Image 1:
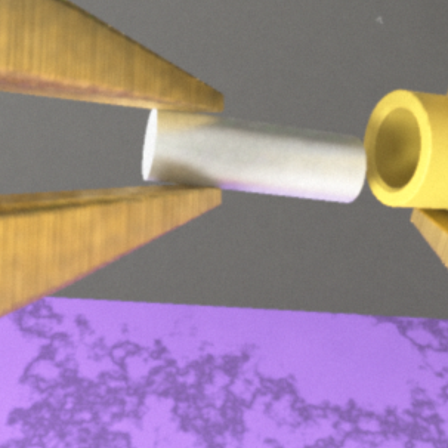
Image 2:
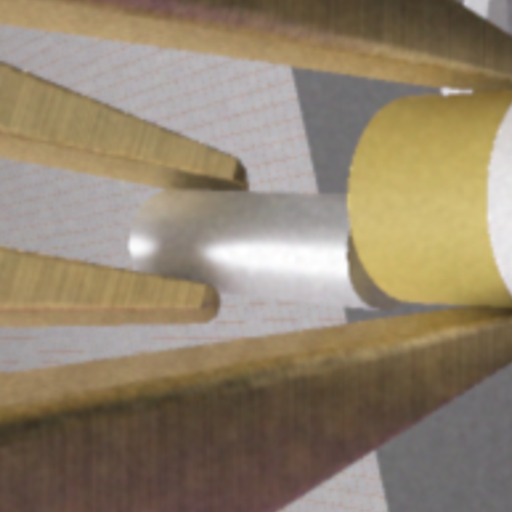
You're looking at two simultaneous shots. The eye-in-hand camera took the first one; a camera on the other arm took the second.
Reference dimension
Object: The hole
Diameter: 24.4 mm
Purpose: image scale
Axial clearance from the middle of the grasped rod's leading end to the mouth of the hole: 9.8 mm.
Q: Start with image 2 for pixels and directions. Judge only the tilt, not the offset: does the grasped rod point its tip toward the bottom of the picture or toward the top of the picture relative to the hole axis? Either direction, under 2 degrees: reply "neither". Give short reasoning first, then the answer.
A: Tip at [388, 252]
50 mm back along its center line: [207, 240]
If it were straight, that would be at [189, 246]
The difference has a component of 6.1 px toward the top of the picture
At about 5.03 px/mm, that's 6.1 / 5.03 = 1.2 mm
Its tail end leans asin(1.2 / 50) = 1° that way, so its tip points toward the bottom of the picture
Answer: neither

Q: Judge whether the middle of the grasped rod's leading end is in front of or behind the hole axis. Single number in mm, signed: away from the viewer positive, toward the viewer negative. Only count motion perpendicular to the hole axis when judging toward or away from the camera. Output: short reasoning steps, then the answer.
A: Image 2: tip at [388, 252], hole at [416, 198]
Image 1: tip at [350, 169], hole at [393, 147]
Let g be the gap along the axis, d the offset away from image 2's camera, and s the offset downward in image 2
s ≈ 9.4 mm
In image 2 it looks 4.9 mm out along the axis: 0.78 g - 0.62 d + 0.02 s = 4.9
In image 1 it looks 12.2 mm out along the axis: 0.83 g + 0.53 d + 0.16 s = 12.2
Solving: g = 9.8 mm, d = 4.8 mm
Answer: 4.8

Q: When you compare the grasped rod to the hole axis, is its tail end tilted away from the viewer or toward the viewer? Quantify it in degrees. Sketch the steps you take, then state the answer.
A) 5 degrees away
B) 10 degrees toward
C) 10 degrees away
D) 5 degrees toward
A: Tip at [388, 252]
50 mm back along its center line: [207, 240]
If it were straight, that would be at [189, 246]
The difference has a component of 17.0 px away from the viewer
At about 3.99 px/mm, that's 17.0 / 3.99 = 4.3 mm
Its tail end leans asin(4.3 / 50) = 5° that way, so its tip points toward the viewer
Answer: A
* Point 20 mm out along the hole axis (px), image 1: [334, 142]
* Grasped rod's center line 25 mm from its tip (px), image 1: [272, 159]
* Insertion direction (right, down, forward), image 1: [0.93, 0.08, 0.36]
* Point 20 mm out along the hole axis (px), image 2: [326, 198]
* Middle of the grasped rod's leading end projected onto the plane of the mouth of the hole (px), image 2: [432, 254]
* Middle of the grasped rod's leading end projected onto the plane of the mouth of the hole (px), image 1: [377, 171]

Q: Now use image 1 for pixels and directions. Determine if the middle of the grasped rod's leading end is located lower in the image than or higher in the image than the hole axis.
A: Lower

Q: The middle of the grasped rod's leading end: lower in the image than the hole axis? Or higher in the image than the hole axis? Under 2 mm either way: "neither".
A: Lower
